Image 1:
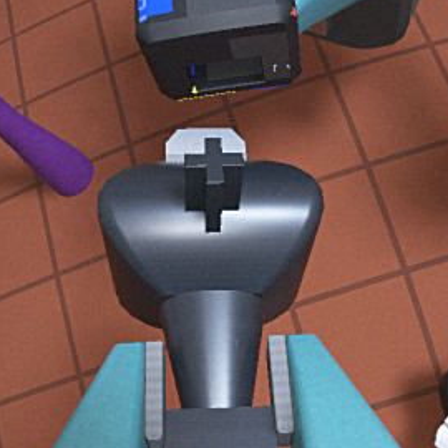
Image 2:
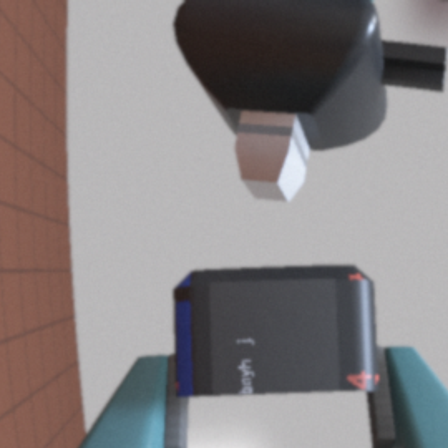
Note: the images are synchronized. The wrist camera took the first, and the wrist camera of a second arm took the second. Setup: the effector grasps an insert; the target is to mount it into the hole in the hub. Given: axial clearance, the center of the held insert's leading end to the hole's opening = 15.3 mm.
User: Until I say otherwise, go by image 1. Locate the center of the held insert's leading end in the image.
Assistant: (204, 138)

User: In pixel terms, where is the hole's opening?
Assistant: (225, 74)

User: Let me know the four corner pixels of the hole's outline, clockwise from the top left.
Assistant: (184, 68), (259, 56), (263, 82), (193, 92)

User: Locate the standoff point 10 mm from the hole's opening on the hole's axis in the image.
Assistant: (230, 118)

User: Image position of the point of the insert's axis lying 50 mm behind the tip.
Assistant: (217, 409)

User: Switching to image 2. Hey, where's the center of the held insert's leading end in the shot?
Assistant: (265, 191)

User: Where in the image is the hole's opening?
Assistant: (246, 283)

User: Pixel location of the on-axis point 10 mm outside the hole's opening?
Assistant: (245, 216)

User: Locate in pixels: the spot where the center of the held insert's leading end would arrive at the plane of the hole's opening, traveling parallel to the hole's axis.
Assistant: (268, 287)

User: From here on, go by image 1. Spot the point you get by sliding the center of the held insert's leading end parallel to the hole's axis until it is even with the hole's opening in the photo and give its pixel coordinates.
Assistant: (198, 69)

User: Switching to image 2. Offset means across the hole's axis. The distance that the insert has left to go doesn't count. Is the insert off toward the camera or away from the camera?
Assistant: away from the camera

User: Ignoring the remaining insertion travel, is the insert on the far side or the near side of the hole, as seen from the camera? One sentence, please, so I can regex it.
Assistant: It is on the far side.

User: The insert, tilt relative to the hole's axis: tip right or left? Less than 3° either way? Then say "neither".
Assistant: Left

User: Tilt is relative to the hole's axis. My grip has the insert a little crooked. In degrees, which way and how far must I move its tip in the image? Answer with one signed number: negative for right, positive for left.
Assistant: -12°

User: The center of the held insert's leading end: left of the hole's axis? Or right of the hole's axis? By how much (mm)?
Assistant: Right, 3.2 mm

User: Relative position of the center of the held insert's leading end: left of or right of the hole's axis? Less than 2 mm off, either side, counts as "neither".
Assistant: Right

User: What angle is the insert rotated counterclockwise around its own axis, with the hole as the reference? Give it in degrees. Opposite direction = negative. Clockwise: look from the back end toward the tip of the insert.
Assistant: -11

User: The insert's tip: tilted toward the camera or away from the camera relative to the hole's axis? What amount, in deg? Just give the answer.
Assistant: 0°

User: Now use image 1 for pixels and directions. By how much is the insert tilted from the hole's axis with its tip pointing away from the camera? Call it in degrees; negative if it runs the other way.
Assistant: 11

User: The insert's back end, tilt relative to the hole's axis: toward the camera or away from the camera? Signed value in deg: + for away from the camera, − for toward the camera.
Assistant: -11
